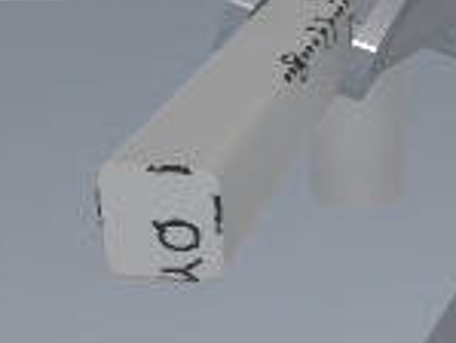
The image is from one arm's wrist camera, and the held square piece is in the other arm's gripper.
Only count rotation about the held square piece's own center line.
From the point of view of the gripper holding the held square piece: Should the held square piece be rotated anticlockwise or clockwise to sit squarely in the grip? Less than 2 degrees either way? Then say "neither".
anticlockwise
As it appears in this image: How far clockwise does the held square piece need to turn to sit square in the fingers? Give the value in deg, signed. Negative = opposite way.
17
